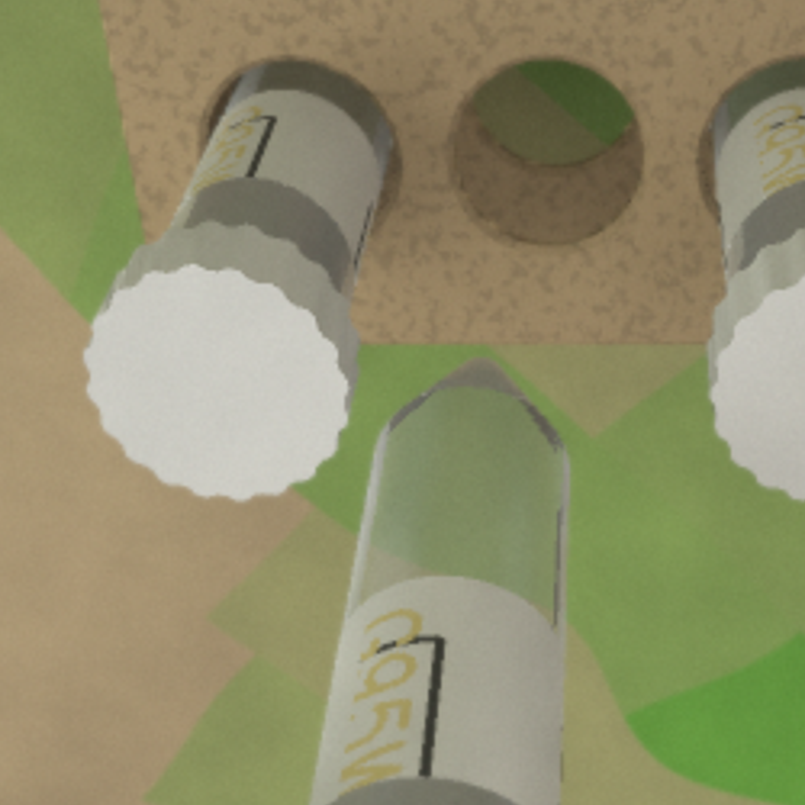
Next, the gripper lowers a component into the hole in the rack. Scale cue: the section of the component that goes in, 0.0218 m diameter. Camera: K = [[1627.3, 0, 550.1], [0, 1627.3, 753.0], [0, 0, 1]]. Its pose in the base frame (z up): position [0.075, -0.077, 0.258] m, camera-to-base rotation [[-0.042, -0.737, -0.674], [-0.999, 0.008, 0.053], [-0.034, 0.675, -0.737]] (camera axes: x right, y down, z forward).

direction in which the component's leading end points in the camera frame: [0.03, -0.70, 0.71]
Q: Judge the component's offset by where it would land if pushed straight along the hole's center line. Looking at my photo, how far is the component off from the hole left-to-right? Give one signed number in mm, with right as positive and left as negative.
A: -5.3 mm
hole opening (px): (548, 159)
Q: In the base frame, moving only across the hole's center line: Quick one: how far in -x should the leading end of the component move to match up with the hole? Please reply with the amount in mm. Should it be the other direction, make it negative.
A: -12.5
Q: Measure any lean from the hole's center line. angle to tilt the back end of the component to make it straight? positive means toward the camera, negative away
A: +2.0°
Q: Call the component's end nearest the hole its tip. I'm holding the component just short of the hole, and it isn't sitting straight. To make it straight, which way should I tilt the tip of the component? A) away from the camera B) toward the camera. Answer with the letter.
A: A
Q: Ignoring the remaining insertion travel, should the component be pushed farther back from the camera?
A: No.
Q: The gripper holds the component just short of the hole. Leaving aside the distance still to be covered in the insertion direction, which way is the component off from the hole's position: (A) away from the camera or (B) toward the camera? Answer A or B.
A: A
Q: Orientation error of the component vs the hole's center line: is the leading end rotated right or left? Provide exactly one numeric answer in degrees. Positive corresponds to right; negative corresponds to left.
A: -0.6
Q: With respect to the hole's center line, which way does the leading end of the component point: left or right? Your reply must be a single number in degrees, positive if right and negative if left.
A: -0.6
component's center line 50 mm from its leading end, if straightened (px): (447, 639)
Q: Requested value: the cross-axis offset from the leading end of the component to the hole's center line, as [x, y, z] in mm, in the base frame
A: [12.5, -7.4, 0.0]
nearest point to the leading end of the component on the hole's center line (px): (538, 277)
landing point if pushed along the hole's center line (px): (497, 252)
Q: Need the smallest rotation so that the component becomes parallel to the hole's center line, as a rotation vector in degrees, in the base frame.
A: [0, 2, 0]
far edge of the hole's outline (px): (538, 248)
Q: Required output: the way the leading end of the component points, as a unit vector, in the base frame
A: [0.04, 0.01, -1.00]
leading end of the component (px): (481, 377)
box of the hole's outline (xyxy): [453, 62, 643, 248]
